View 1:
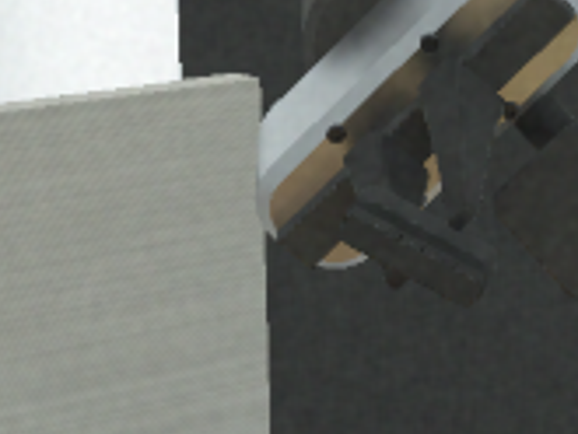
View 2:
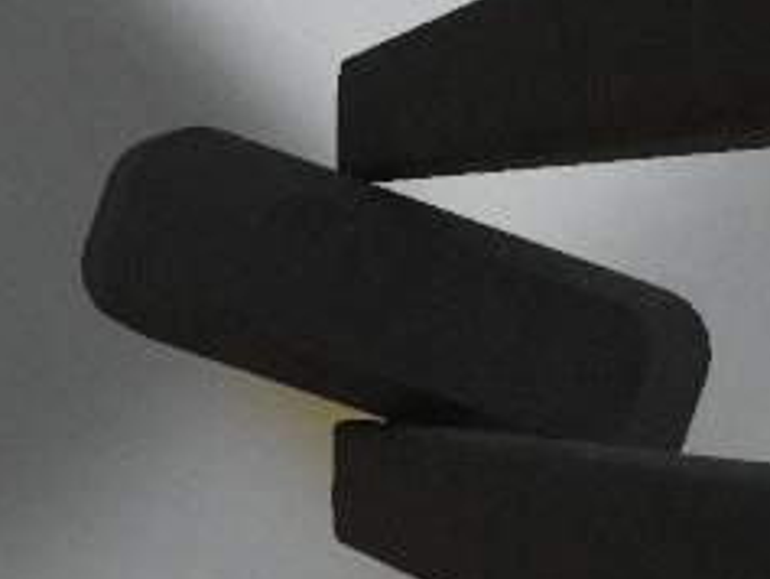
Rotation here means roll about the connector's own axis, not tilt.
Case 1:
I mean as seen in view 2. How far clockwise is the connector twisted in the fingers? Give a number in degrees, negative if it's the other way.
+18
